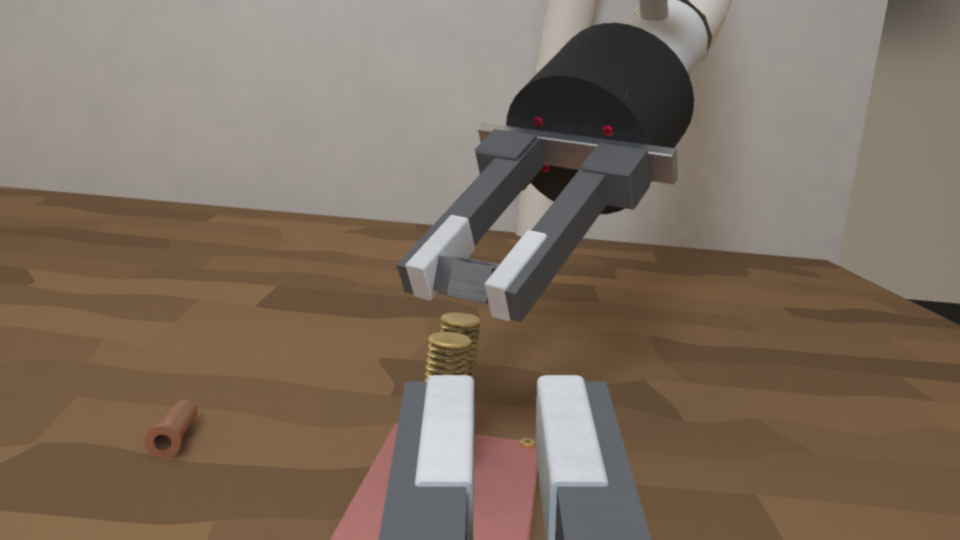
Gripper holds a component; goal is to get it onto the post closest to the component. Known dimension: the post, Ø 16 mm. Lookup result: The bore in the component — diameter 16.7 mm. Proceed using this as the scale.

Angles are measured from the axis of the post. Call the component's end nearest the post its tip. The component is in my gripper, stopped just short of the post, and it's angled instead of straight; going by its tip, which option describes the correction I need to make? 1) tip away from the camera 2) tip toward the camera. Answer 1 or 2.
1
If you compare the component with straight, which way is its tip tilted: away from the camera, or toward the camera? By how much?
Toward the camera, 7.9 degrees
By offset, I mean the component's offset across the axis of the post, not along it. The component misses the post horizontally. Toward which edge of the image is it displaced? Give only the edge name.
right
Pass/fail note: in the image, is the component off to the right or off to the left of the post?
Off to the right
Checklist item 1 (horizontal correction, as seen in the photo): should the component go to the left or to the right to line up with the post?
Left
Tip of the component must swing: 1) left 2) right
2
